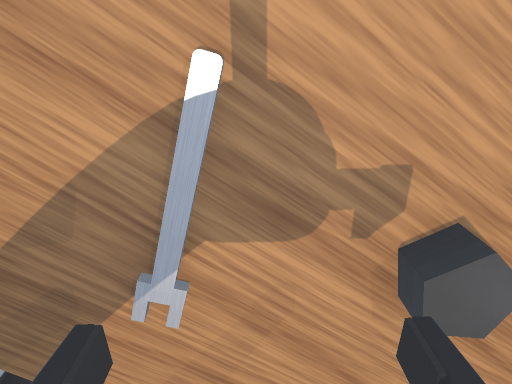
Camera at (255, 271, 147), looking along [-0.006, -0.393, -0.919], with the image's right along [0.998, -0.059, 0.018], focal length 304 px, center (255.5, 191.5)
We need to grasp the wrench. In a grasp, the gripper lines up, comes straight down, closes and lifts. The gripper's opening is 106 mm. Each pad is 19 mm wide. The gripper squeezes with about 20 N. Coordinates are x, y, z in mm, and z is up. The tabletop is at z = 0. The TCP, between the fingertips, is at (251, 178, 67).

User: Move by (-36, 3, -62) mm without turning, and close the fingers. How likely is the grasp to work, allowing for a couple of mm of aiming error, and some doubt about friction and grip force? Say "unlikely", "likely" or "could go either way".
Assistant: likely

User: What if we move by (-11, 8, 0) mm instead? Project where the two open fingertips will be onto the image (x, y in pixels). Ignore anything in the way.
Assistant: (72, 328) and (372, 321)

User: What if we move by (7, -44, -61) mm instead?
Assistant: (180, 308) and (355, 304)

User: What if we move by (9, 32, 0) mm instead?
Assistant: (112, 270) and (440, 263)

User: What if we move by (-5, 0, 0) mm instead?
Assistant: (94, 344) and (386, 337)
